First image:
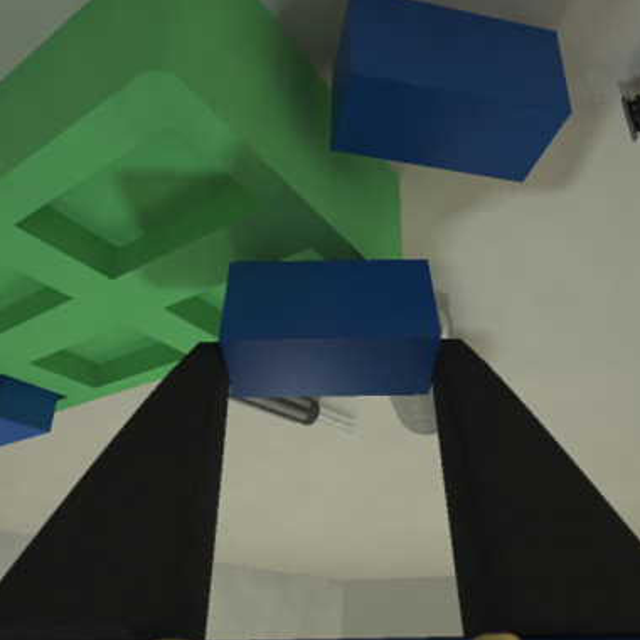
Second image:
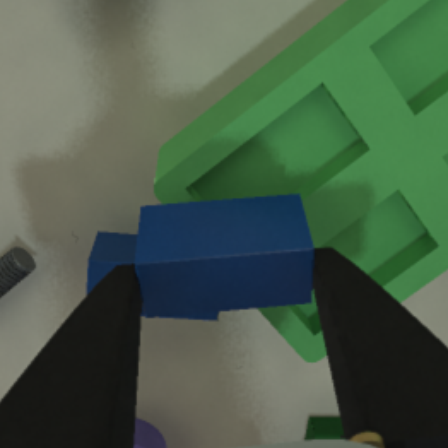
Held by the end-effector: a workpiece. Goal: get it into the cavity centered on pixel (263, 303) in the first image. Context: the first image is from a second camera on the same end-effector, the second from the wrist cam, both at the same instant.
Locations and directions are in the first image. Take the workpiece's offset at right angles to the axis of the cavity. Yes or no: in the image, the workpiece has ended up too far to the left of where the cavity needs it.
No
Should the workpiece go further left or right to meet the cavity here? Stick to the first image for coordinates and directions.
left
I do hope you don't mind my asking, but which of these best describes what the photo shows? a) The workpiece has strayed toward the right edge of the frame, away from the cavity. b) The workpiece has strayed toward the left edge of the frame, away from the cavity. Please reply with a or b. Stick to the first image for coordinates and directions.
a
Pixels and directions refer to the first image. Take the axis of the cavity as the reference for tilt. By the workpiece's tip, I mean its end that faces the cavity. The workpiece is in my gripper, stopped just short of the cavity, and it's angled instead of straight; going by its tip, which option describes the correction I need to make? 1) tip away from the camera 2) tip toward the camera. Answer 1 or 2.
2
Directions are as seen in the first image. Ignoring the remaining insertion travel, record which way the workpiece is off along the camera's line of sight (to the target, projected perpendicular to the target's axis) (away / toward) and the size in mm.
Toward, 14.5 mm
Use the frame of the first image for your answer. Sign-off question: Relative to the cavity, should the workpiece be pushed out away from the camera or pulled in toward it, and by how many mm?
Out away from the camera, 14.5 mm
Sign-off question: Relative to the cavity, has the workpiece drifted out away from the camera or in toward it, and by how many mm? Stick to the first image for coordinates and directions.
In toward the camera, 14.5 mm
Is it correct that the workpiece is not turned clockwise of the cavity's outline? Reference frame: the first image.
No
